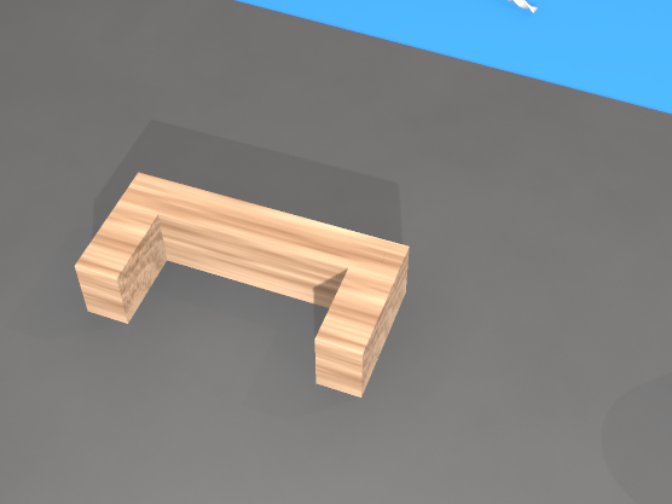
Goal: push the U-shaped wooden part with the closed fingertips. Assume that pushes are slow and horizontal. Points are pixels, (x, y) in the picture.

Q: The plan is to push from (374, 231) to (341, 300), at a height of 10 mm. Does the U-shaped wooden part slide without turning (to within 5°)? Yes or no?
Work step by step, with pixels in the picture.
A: In the picture, it goes mostly down.
The center of mass is at (252, 265). Projected to the push's height, it's at (253, 274).
The push's line passes right of the center of mass.
Pushing down, right of the center of mass, turns it clockwise.
Answer: No
